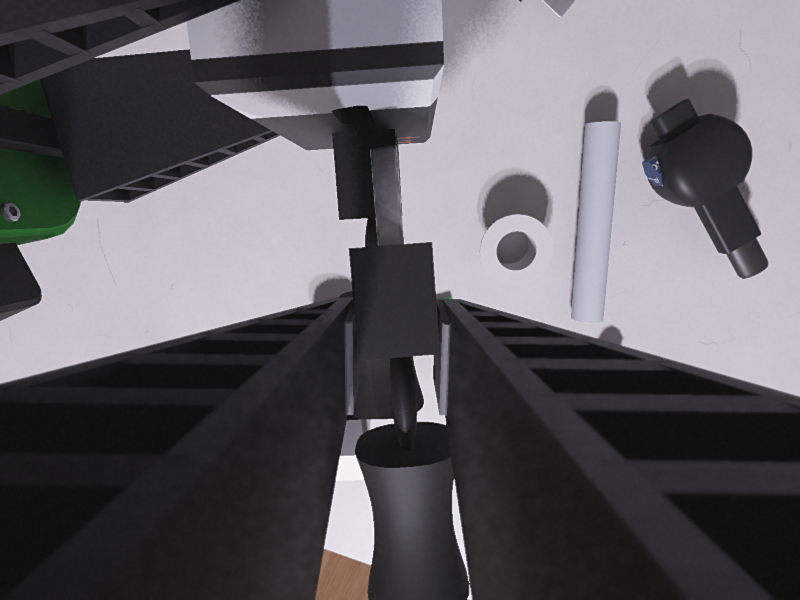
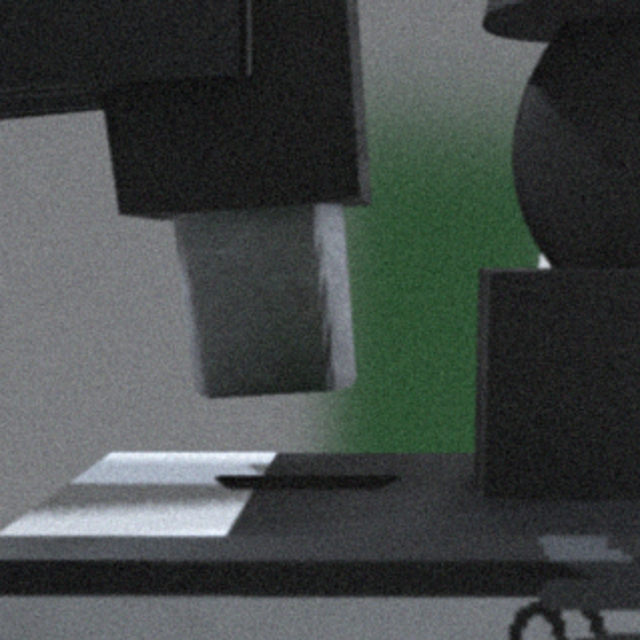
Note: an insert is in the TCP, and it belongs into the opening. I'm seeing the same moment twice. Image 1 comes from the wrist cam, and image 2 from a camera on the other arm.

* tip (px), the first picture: (384, 154)
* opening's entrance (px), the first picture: (354, 116)
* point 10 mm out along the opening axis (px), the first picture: (358, 169)
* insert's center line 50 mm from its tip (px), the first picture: (404, 409)
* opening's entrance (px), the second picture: (305, 482)
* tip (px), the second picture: (272, 392)
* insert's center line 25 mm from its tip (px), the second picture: (243, 119)
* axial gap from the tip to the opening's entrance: 8 mm
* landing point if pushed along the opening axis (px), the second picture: (276, 469)
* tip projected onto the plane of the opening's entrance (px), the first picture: (381, 110)
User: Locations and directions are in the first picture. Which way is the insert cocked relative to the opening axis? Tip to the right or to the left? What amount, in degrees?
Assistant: left, 1°
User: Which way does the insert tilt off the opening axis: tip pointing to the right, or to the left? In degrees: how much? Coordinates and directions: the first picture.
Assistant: left, 1°
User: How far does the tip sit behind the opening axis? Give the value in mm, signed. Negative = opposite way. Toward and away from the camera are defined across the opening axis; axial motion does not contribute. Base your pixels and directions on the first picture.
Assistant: -4
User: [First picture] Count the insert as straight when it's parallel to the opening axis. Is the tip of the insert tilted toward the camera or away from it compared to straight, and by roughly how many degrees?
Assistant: Away from the camera, 4°
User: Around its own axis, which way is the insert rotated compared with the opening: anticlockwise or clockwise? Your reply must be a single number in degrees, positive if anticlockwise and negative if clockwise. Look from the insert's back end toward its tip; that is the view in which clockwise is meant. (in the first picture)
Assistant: -2
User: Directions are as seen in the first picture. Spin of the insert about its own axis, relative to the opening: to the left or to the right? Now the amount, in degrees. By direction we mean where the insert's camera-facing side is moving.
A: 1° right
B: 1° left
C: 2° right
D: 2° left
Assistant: C
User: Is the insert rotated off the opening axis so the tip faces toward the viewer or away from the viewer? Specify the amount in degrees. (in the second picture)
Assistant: toward, 2°
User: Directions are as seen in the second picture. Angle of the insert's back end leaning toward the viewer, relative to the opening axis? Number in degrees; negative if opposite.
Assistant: -2
